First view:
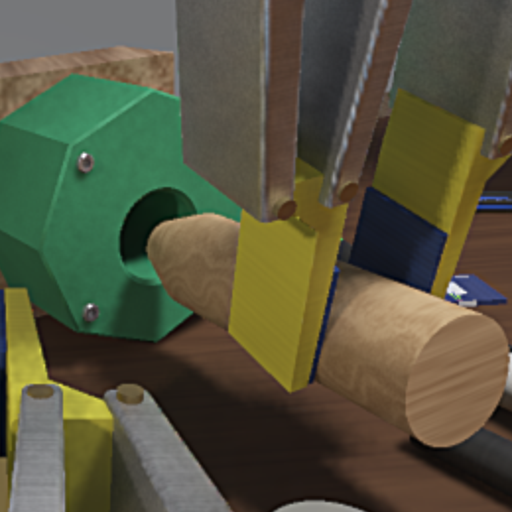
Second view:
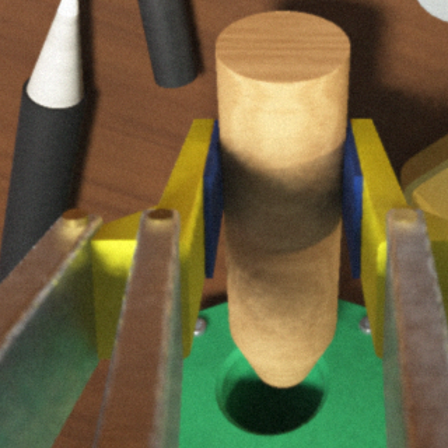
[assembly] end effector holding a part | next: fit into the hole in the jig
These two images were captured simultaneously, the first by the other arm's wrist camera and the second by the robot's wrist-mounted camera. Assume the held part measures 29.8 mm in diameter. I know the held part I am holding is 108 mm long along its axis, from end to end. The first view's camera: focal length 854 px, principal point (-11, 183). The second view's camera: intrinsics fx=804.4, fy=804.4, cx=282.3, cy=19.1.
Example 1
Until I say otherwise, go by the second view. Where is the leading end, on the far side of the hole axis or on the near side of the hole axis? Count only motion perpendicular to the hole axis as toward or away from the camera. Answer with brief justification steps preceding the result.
The second view: leading end at (282, 361), hole at (272, 382)
The first view: leading end at (169, 245), hole at (159, 236)
Let g be the gap along the axis, d the offset away from the second view's camera, and s the offset to the right in the second view
s ≈ 3.8 mm
In the second view it looks 4.9 mm out along the axis: 0.61 g + 0.79 d - 0.01 s = 4.9
In the first view it looks 1.3 mm across the axis (down is positive): 0.75 d + 0.66 s = 1.3
Solving: g = 10.2 mm, d = -1.6 mm
Answer: Near side

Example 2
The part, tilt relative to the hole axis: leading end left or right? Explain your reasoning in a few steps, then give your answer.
Leading end at (282, 361)
50 mm back along its center line: (282, 235)
If it were straight, that would be at (265, 231)
The difference has a component of 16.7 px right
At about 3.87 px/mm, that's 16.7 / 3.87 = 4.3 mm
Its back end leans asin(4.3 / 50) = 5° that way, so its leading end points left
Answer: Left

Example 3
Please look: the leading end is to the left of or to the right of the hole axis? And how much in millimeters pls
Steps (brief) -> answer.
Leading end at (282, 361), hole at (272, 382)
Gap along the axis ≈ 10.2 mm
Pushed straight in, it lands at (285, 384)
Its miss has a component of 13.0 px right
Scale that way ≈ 3.39 px/mm
Offset = 13.0 / 3.39 = 3.8 mm
Answer: 3.8 mm right

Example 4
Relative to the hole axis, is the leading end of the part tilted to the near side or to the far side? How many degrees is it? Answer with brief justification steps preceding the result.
If it were straight, the part would be seen about 39° from end-on
It's seen about 37° from end-on
Its back end leans 39 - 37 = 2° to the near side, so its leading end points to the far side
Answer: 2 degrees to the far side
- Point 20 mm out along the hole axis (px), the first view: (199, 253)
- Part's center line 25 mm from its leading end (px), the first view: (216, 267)
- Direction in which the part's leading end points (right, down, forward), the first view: [-0.37, -0.20, 0.91]
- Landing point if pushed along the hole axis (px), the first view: (149, 237)

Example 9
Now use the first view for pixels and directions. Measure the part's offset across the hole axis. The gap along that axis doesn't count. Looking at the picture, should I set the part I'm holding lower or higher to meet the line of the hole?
higher

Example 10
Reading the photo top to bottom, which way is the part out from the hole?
Toward the bottom
